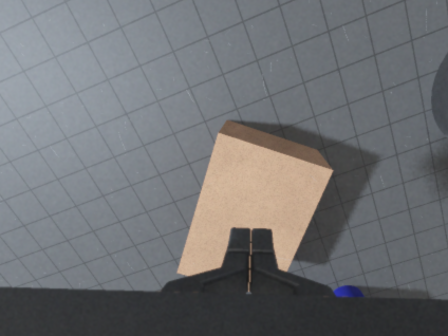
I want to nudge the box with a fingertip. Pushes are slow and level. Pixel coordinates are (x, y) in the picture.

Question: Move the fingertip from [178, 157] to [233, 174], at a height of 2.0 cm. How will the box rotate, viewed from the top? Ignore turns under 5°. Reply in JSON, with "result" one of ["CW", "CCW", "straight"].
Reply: {"result": "CW"}
